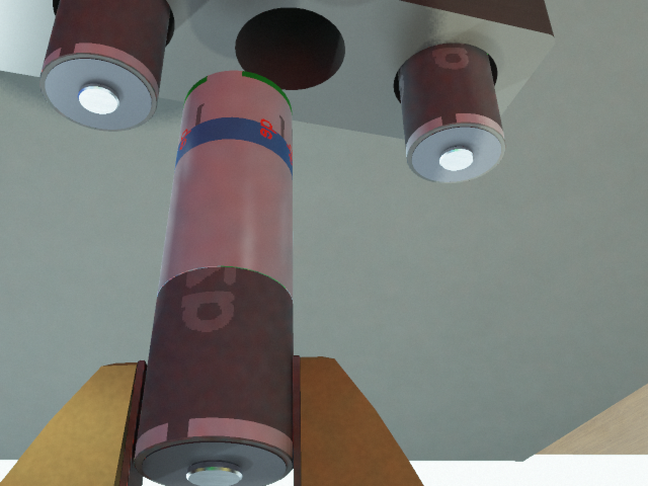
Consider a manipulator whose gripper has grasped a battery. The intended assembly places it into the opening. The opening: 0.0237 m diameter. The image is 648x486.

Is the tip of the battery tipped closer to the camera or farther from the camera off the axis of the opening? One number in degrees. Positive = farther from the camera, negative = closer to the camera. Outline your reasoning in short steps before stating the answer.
If it were straight, the battery would be seen about 49° from end-on
It's seen about 42° from end-on
Its back end leans 49 - 42 = 7° closer to the camera, so its tip points farther from the camera
So: +7
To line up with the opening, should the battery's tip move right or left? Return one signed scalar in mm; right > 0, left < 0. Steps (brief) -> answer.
Tip at (238, 112), opening at (290, 51)
Gap along the axis ≈ 20.1 mm
Pushed straight in, it lands at (242, 39)
Its miss has a component of 48.2 px left
Scale that way ≈ 4.72 px/mm
Offset = 48.2 / 4.72 = 10.2 mm
So: +10.2
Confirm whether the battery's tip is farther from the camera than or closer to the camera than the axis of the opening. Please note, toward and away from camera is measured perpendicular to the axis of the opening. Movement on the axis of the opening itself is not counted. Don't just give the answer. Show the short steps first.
Tip at (238, 112), opening at (290, 51)
Gap along the axis ≈ 20.1 mm
Pushed straight in, it lands at (242, 39)
Its miss has a component of 9.0 px closer to the camera
Scale that way ≈ 3.55 px/mm
Offset = 9.0 / 3.55 = 2.5 mm
So: Closer
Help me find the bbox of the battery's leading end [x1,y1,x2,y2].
[184, 69, 292, 150]
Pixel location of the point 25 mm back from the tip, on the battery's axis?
(232, 210)
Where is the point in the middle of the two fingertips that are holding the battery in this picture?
(222, 369)
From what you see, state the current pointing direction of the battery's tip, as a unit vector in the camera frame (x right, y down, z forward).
[-0.04, -0.79, 0.61]
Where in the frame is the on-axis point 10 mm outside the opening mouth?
(290, 86)
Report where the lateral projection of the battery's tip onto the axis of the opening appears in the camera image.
(289, 123)
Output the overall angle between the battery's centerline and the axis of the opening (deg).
7
